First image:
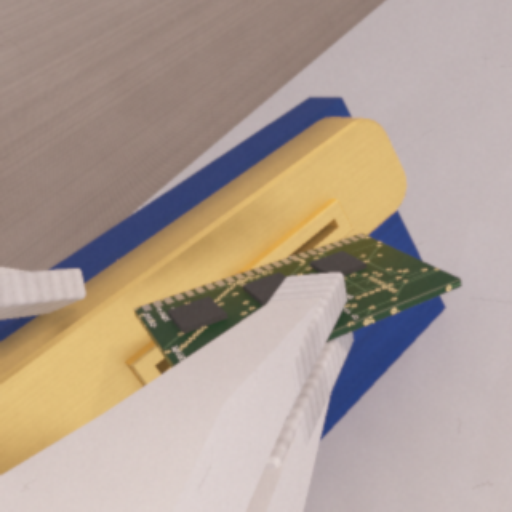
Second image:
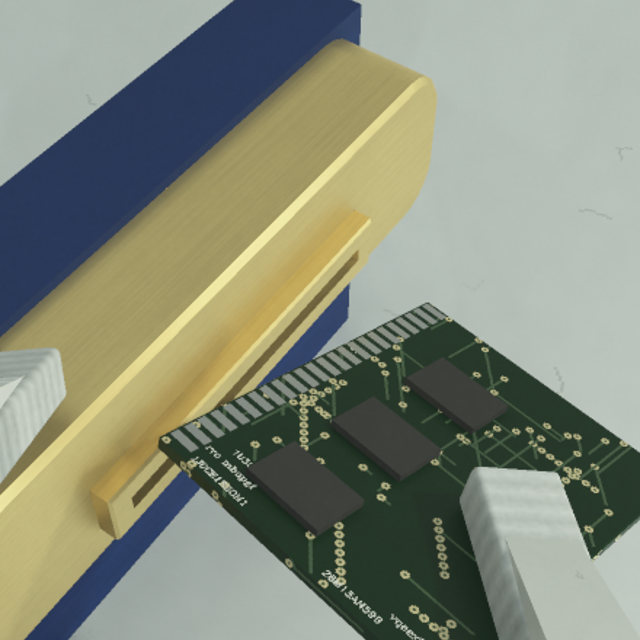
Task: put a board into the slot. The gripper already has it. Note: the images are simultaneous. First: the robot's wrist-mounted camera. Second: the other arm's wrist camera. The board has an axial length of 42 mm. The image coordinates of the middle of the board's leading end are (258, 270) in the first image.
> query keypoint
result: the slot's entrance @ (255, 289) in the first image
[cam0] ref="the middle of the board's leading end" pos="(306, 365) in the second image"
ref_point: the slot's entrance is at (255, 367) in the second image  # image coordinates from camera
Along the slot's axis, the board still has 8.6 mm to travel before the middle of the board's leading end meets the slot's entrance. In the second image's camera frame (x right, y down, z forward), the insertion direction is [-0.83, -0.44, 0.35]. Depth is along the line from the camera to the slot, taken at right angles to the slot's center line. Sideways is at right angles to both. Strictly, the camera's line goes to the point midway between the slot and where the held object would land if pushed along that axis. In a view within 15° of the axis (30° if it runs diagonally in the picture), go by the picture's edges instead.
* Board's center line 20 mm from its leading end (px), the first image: (293, 296)
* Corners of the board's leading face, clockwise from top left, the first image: (136, 307), (359, 233), (360, 239), (137, 314)
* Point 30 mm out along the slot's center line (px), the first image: (332, 316)
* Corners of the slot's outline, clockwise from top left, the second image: (358, 248), (358, 260), (134, 508), (131, 497)
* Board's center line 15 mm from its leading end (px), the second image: (393, 434)
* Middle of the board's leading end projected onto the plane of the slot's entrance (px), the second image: (252, 334)
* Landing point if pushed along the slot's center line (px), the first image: (238, 264)
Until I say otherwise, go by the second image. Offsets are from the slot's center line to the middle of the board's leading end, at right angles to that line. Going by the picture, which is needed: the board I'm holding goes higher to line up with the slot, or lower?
lower
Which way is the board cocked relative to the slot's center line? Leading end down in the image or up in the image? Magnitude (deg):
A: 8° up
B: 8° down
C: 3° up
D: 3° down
A
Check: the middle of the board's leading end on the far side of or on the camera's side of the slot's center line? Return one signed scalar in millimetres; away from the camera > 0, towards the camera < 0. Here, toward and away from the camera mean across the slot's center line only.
-7
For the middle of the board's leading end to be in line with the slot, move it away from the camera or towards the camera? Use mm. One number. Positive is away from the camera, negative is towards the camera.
7
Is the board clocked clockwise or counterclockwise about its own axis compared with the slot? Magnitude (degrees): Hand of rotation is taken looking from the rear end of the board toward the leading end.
19° clockwise
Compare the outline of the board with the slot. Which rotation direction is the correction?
Counterclockwise
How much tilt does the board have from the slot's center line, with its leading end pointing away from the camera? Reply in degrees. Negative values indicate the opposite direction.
7
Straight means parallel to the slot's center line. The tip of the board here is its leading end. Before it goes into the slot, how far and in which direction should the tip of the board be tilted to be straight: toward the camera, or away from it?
7° toward the camera
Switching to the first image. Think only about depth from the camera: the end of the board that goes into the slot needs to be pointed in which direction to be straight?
Toward the camera
